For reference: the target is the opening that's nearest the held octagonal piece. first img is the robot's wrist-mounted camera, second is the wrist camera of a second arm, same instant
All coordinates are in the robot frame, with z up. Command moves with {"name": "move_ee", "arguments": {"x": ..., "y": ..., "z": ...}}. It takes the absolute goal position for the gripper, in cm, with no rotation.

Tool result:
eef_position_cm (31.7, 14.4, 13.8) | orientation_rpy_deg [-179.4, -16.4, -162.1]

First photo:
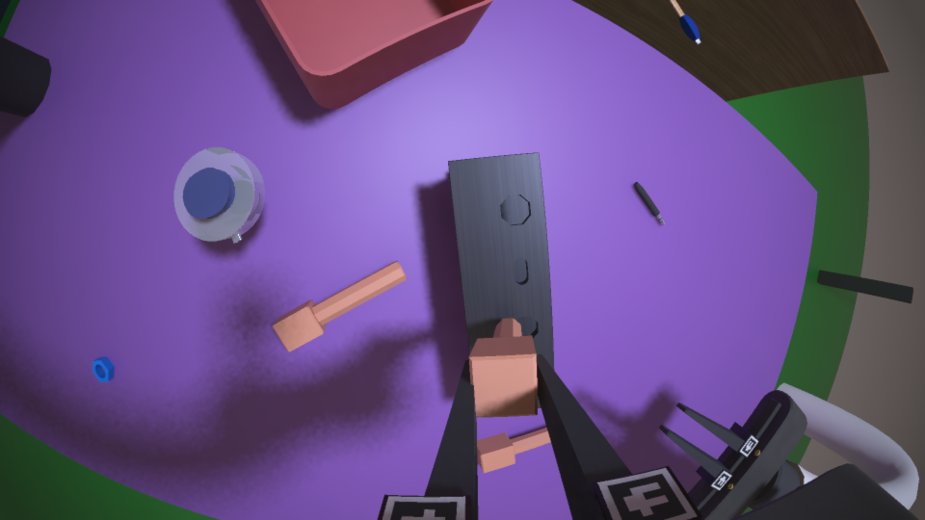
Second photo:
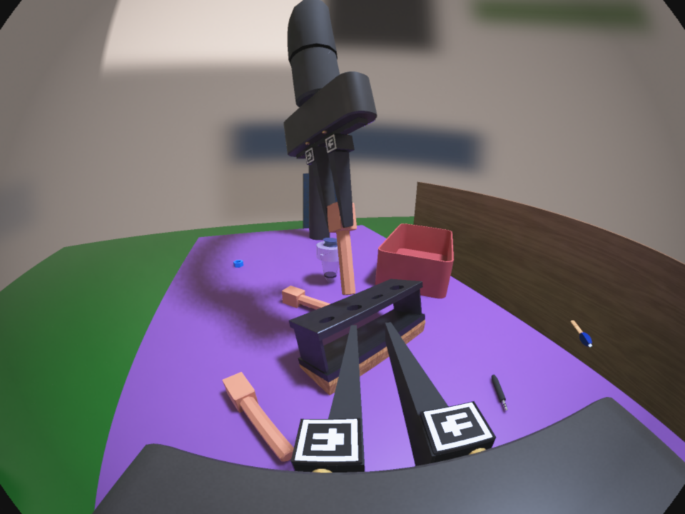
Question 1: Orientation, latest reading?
[-179.4, -16.4, -162.1]
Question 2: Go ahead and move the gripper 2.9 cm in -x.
{"name": "move_ee", "arguments": {"x": 28.8, "y": 14.4, "z": 13.8}}
